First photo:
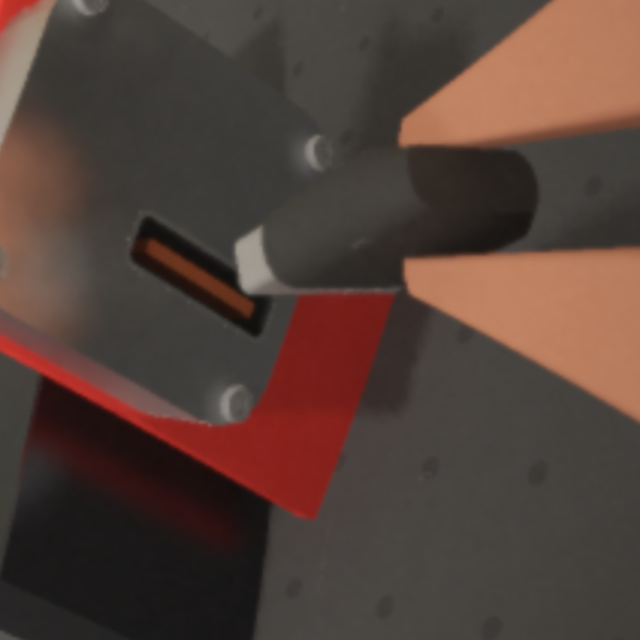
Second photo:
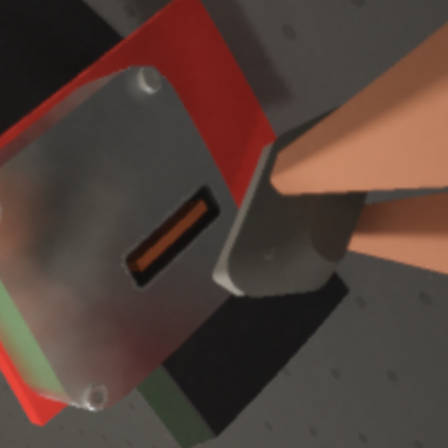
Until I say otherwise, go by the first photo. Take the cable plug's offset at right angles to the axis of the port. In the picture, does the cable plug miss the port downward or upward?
It misses upward in the picture.

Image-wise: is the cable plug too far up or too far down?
Too far up

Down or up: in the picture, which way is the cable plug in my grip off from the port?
up

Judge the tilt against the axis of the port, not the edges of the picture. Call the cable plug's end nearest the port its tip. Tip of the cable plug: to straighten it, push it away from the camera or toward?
Toward

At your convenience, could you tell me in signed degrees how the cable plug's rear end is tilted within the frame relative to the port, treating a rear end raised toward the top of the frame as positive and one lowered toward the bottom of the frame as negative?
+16°

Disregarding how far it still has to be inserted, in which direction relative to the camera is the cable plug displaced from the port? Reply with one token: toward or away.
away

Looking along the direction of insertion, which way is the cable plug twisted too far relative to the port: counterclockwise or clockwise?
counterclockwise
